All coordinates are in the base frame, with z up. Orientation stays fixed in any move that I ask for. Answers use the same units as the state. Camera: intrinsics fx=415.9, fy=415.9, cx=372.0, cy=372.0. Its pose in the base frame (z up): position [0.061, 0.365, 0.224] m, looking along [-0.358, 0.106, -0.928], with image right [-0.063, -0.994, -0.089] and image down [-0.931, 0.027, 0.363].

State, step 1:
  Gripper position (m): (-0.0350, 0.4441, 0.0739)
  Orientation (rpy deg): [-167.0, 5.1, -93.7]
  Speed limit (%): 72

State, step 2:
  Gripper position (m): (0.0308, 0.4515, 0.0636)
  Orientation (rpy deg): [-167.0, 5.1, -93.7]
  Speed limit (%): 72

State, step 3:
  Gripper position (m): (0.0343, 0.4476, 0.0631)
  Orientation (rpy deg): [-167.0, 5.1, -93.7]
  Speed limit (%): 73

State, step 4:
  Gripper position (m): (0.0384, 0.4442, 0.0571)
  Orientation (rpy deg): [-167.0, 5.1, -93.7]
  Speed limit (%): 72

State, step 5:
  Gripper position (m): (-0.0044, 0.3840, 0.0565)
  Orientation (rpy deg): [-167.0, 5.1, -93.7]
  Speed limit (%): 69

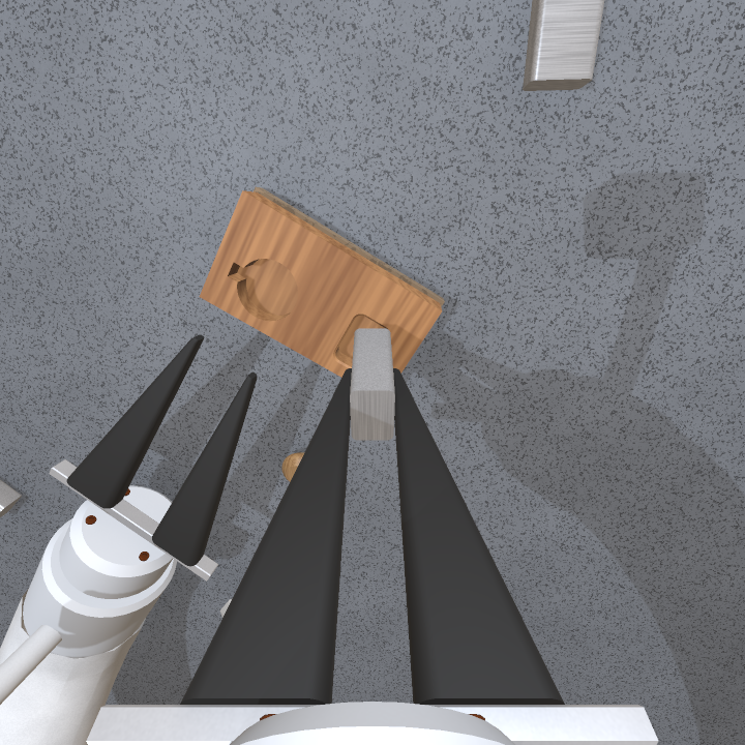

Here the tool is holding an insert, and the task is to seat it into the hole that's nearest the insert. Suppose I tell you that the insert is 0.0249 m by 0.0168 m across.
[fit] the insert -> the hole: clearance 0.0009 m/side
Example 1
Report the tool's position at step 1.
(-0.0350, 0.4441, 0.0739)
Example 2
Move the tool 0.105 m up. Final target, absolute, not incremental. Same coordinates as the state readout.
(-0.0044, 0.3840, 0.1615)
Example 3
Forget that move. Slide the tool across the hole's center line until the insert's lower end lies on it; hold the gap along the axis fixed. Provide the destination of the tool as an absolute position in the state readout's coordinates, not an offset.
(-0.0036, 0.3903, 0.0565)
